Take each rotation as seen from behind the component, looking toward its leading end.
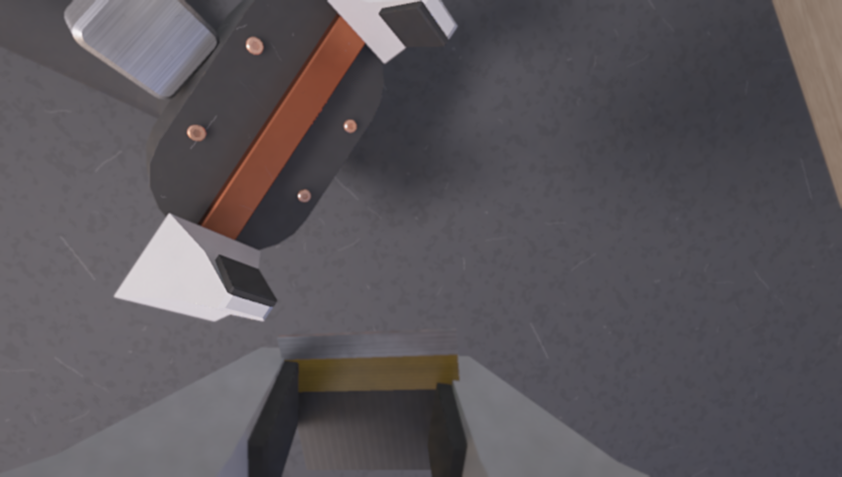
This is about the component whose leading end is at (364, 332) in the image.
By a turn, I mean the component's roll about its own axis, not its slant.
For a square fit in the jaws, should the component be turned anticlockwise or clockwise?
clockwise
